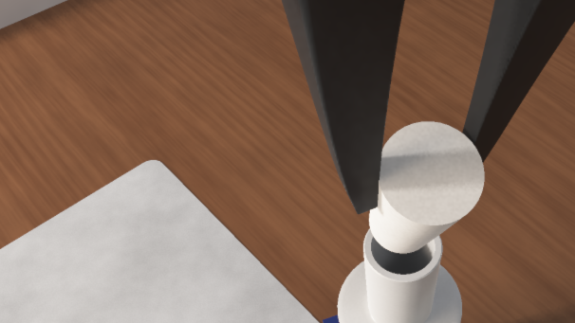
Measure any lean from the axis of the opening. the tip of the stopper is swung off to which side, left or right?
left
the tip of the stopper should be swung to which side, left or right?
right
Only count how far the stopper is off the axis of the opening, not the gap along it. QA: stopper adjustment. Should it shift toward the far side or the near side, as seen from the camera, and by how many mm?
Far side, 4 mm
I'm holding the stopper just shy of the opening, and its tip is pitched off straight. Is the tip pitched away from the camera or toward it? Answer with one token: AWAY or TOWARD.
AWAY
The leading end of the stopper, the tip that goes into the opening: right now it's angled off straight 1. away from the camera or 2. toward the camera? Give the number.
1
